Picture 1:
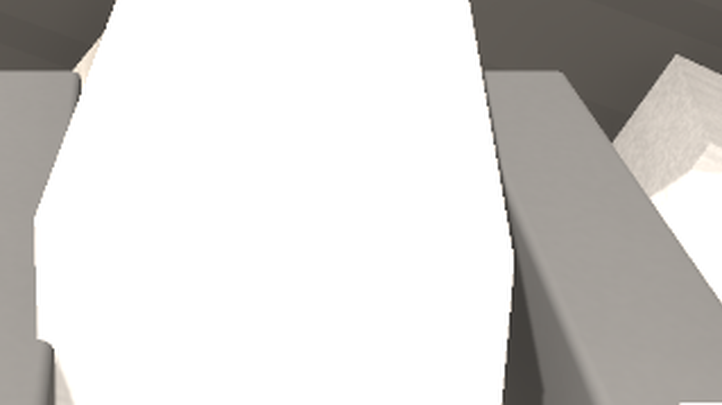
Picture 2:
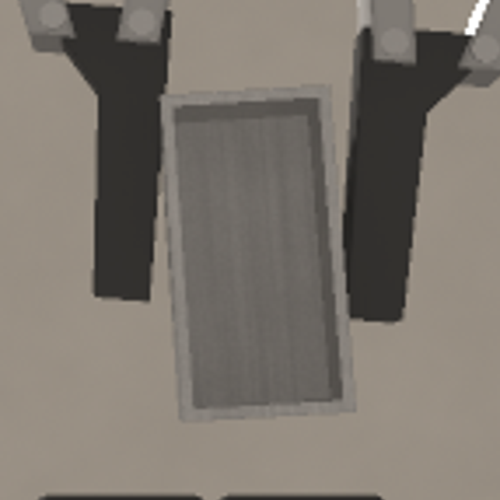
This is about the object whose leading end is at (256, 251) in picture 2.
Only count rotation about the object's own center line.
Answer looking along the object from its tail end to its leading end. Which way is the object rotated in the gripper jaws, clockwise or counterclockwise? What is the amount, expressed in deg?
Clockwise, 8 degrees
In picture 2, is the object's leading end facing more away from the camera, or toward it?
Toward
